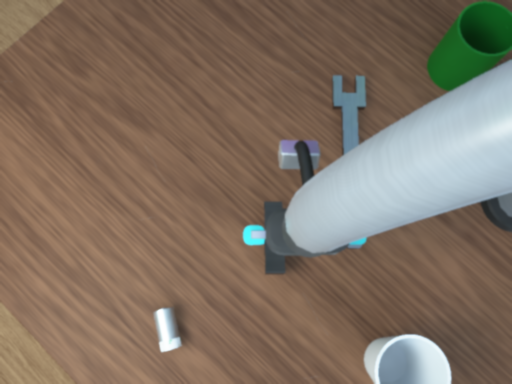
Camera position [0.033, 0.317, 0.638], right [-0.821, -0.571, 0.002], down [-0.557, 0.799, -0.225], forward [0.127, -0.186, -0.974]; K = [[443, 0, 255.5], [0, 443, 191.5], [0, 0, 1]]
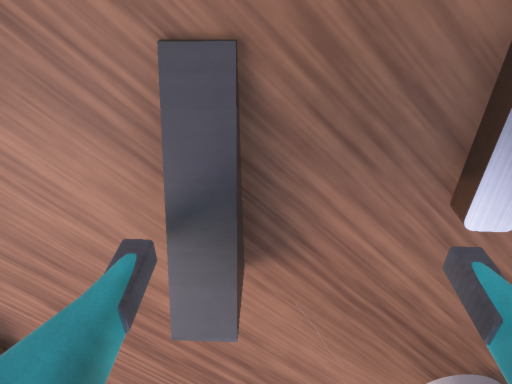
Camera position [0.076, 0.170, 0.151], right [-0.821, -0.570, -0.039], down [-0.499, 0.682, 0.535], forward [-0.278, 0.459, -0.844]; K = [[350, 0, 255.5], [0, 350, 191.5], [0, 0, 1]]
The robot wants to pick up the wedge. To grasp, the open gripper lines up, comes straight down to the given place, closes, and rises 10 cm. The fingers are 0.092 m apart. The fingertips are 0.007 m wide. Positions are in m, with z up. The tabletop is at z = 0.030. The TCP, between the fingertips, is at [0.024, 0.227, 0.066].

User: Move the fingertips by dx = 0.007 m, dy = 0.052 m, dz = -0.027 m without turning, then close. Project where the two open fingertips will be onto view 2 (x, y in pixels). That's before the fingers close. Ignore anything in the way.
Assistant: [107, 272] and [312, 278]

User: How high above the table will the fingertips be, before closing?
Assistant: 0.010 m

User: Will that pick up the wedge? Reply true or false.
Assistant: true
